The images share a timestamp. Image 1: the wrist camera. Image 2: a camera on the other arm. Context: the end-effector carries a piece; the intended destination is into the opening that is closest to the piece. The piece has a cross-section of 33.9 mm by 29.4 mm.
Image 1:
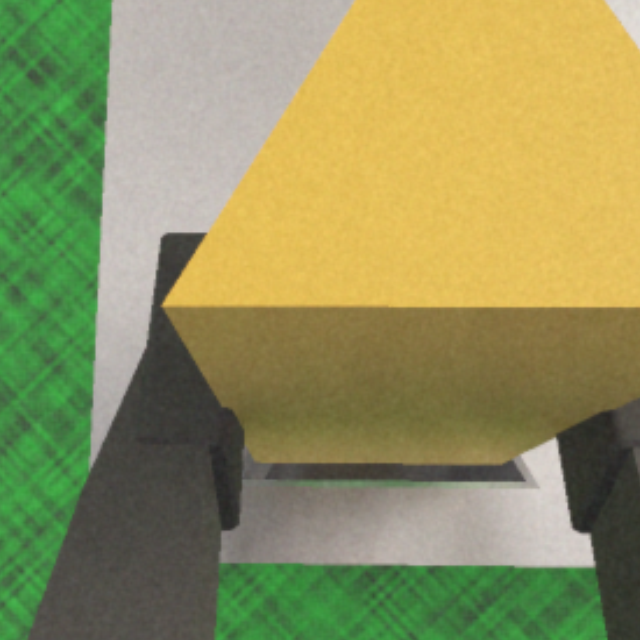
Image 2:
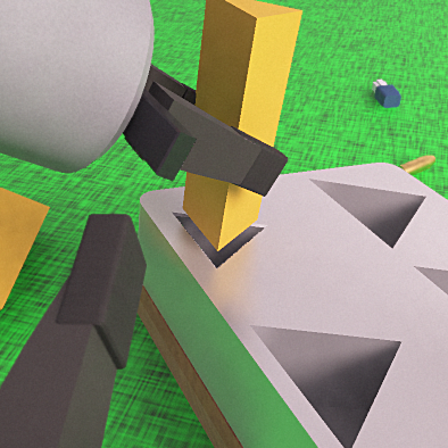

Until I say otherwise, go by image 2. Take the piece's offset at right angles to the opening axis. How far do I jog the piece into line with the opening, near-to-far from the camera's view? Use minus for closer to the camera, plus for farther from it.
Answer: -1.0 mm

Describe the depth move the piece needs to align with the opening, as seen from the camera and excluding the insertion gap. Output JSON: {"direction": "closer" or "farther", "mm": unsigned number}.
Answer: {"direction": "closer", "mm": 1.0}
